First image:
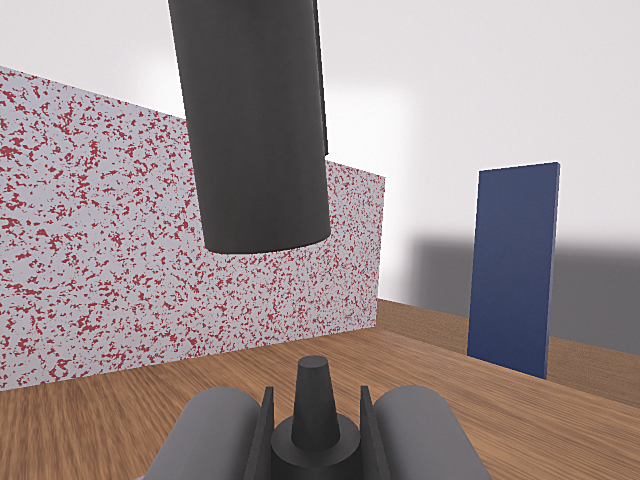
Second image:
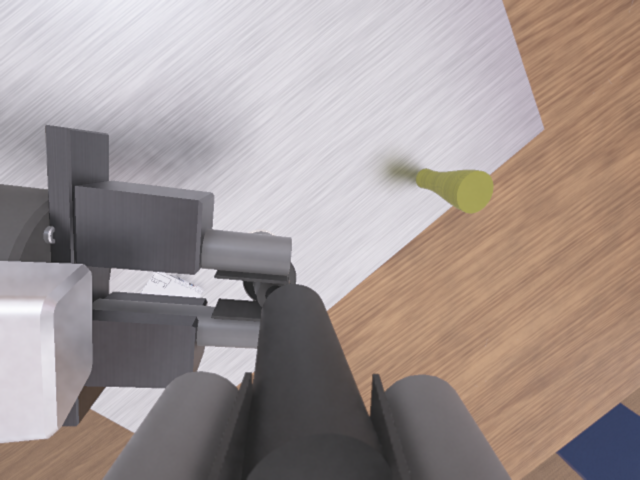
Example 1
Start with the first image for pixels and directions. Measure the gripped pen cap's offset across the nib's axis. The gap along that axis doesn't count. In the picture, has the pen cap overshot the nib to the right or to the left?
It has overshot to the left.
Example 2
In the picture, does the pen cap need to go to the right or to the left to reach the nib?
It needs to go to the right.
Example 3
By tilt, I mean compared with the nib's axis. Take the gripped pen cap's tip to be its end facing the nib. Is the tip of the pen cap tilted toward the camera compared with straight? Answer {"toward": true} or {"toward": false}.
{"toward": false}
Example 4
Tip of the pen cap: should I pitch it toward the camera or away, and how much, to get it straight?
Toward, 7°
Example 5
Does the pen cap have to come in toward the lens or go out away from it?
in
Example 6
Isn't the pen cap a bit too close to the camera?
No
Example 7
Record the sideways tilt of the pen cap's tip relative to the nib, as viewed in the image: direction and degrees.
Right, 3°
